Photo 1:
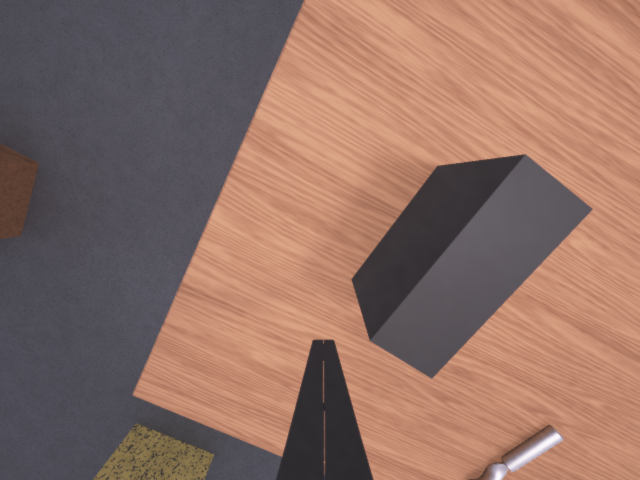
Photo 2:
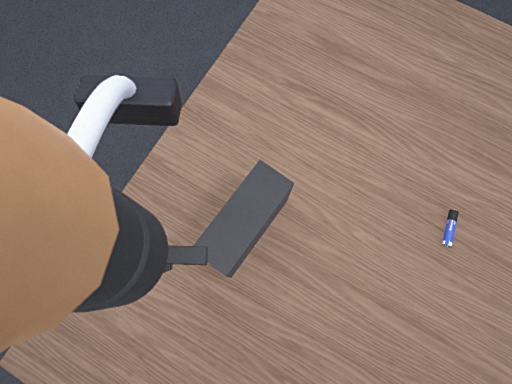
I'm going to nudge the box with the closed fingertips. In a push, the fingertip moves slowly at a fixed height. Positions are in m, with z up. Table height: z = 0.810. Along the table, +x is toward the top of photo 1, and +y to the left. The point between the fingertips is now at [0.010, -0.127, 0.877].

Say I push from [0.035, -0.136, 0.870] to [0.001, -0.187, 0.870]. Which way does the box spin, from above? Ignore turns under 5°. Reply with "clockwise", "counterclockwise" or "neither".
counterclockwise
